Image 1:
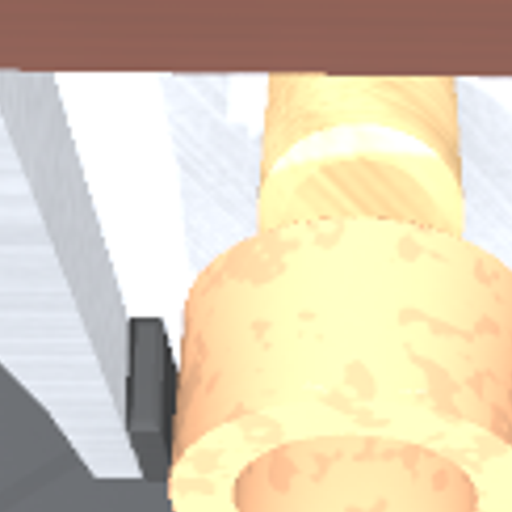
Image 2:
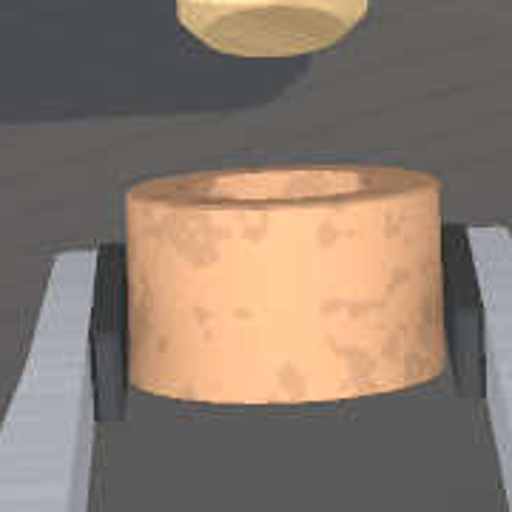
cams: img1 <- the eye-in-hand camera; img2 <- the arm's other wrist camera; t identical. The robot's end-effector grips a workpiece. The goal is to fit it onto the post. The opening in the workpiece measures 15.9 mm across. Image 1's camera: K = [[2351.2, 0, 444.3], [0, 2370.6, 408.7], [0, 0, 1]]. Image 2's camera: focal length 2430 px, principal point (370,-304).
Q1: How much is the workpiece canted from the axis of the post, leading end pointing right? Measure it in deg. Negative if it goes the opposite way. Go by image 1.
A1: +1
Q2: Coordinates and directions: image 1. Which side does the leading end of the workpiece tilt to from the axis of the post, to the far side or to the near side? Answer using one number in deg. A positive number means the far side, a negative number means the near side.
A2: -24
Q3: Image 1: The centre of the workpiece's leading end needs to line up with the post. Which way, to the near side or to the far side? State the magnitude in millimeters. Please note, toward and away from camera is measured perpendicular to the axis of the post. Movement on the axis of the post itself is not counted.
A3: 0.0 mm
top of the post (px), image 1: (360,230)
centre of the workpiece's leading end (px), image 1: (360,321)
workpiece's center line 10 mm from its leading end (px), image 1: (356,447)
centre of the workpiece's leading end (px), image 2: (282,184)
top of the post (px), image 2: (273,32)
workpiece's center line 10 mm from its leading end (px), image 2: (286,317)
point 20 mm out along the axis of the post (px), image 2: (286,284)
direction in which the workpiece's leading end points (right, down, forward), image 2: [-0.03, -1.00, 0.07]
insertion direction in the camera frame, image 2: [-0.07, -0.88, 0.47]
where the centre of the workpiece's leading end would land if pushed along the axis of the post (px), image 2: (274,32)
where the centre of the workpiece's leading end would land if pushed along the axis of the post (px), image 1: (361,230)
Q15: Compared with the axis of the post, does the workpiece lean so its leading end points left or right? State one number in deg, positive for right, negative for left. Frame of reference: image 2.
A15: +1
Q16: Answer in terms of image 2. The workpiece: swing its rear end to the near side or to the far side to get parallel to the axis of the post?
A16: near side
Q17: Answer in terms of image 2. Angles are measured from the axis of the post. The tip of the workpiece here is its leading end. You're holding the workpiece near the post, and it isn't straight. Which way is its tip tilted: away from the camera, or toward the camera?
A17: toward
